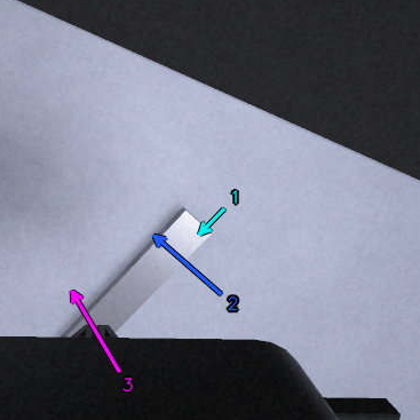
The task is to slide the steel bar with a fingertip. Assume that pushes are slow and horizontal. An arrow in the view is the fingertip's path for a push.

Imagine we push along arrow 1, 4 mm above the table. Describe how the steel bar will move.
It slides along with almost no turn.
